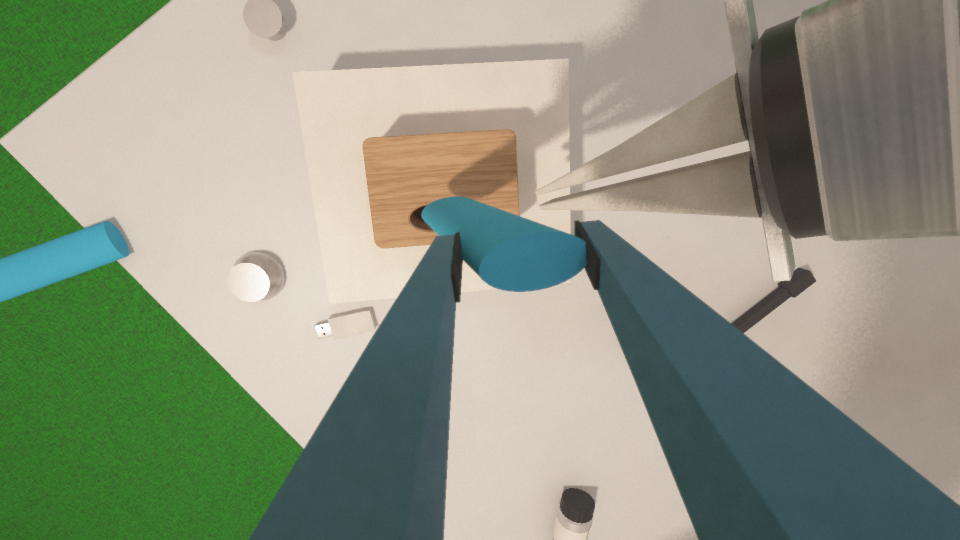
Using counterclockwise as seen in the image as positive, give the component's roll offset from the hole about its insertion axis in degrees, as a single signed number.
2
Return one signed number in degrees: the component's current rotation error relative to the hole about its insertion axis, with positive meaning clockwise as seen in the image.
-2
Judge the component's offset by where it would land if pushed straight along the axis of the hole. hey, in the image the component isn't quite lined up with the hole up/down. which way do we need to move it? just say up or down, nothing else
down
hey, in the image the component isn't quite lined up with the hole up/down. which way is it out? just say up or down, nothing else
up
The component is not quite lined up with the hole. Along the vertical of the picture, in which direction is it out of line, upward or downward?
Upward
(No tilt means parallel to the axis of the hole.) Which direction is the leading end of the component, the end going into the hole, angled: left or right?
left
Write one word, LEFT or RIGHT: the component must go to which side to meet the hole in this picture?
LEFT
